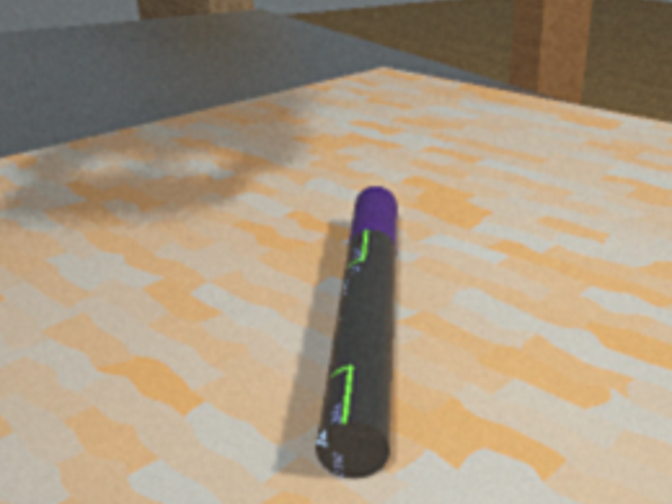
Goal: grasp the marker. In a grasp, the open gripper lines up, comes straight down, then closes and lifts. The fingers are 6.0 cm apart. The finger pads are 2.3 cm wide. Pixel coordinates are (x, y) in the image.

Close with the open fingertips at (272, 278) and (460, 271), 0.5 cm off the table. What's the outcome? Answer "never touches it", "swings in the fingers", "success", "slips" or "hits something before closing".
success
